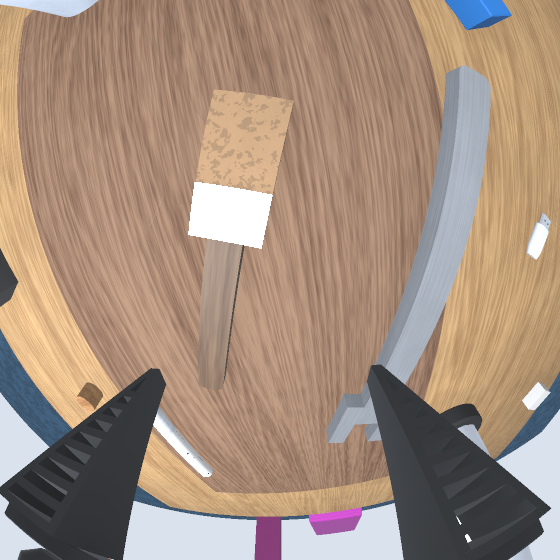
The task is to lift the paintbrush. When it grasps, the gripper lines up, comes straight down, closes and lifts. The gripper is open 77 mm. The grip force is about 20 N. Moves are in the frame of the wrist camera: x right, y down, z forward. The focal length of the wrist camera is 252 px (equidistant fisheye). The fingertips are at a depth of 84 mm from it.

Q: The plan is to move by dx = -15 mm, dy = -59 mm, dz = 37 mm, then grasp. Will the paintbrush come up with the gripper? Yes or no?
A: Yes

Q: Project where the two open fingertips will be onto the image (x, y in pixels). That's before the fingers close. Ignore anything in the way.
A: (166, 238) and (315, 228)

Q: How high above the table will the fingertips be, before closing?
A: 8 mm

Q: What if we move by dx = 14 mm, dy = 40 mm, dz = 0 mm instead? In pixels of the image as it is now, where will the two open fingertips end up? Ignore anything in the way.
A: (207, 461) and (388, 453)

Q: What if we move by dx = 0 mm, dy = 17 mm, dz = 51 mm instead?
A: (202, 373) and (336, 370)

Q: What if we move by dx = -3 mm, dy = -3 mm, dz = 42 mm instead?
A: (190, 343) and (335, 340)

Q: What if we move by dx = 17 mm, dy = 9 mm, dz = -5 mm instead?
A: (203, 408) and (413, 395)
